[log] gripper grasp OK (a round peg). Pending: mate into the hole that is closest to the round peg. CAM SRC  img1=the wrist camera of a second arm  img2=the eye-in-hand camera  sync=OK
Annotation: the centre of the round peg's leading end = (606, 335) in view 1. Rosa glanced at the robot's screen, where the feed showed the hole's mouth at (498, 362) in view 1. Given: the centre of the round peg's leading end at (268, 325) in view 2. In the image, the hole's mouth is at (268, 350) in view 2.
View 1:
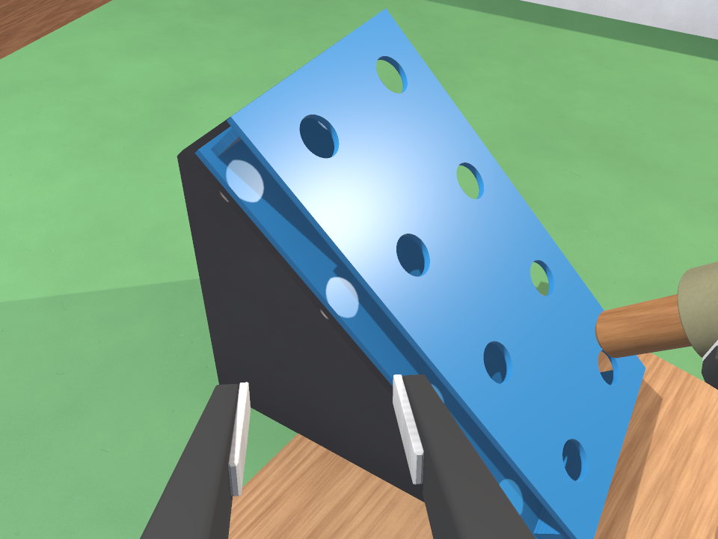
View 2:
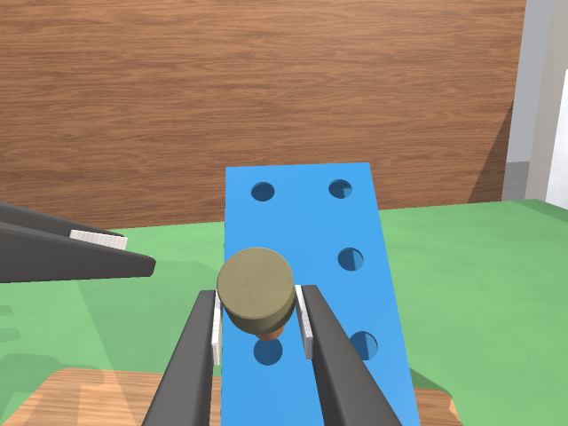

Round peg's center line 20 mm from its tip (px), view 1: (673, 322)
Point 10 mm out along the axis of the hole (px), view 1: (522, 356)
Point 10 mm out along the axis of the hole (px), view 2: (267, 344)
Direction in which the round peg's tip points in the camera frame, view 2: [0.06, 0.53, 0.85]
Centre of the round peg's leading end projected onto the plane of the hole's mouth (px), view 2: (269, 350)
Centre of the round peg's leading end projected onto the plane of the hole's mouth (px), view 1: (499, 360)
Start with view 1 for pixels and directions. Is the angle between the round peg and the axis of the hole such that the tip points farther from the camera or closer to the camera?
Farther
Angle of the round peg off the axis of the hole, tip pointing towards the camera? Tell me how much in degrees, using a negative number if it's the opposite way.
-4.1
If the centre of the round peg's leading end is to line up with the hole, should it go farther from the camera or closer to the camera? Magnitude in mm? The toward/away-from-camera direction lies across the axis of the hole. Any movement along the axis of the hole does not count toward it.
1 mm closer
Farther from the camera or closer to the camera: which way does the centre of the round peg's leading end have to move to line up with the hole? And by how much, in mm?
1 mm closer
